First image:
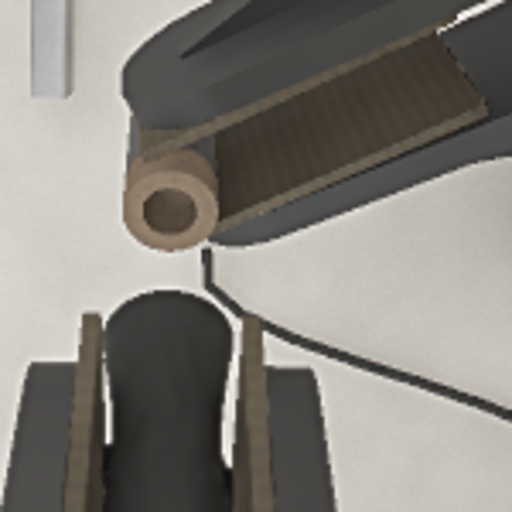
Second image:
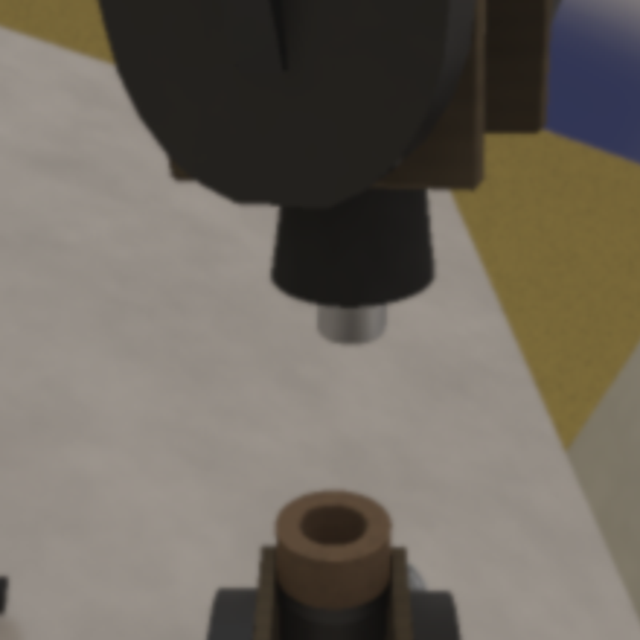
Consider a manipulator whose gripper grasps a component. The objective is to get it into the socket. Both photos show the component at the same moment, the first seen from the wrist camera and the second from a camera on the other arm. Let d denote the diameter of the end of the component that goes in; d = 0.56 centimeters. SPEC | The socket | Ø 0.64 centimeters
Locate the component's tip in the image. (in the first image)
[168, 311]
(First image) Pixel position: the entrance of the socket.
[169, 212]
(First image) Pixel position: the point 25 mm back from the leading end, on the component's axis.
[166, 497]
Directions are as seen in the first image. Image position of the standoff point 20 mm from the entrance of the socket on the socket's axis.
[167, 319]
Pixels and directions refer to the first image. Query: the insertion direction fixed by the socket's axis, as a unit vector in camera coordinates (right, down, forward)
[0.04, -0.59, 0.81]
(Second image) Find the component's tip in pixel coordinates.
[351, 329]
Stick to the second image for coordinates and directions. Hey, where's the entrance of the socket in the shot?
[333, 523]
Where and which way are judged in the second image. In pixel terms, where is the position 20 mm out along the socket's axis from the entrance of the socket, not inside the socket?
[334, 332]
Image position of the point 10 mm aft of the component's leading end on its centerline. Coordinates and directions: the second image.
[353, 208]
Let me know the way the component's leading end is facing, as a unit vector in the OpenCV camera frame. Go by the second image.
[0.04, 0.79, 0.61]
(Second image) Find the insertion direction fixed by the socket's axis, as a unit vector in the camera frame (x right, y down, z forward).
[0.04, 0.79, 0.61]
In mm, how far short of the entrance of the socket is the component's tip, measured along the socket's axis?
20.6 mm
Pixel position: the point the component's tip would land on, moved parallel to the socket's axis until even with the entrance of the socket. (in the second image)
[347, 528]
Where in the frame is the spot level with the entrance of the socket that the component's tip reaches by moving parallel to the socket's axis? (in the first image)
[170, 201]
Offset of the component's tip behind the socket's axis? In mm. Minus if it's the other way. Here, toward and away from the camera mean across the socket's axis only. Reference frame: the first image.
-1.6
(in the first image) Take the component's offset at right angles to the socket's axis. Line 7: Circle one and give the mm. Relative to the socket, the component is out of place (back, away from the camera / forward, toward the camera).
Forward, toward the camera, 1.6 mm
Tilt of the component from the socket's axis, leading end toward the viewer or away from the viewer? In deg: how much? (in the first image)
0°
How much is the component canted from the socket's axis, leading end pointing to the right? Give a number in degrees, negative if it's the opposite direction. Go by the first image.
0
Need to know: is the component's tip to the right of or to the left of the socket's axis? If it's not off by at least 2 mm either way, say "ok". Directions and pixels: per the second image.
ok
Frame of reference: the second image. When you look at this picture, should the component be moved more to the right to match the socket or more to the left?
left
